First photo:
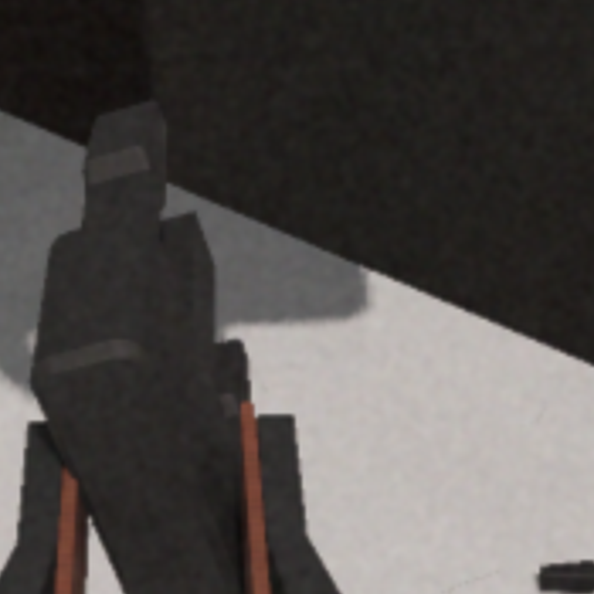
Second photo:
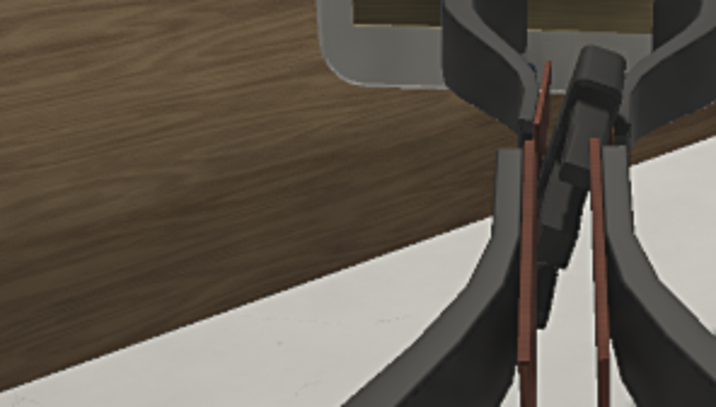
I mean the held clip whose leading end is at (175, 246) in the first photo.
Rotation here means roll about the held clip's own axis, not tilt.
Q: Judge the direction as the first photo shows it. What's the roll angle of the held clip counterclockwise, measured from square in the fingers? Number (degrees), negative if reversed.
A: +16.6
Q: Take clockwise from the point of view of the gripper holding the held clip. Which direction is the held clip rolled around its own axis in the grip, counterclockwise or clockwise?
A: counterclockwise
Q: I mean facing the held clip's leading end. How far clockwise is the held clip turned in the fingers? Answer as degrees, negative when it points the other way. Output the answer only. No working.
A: +16.6
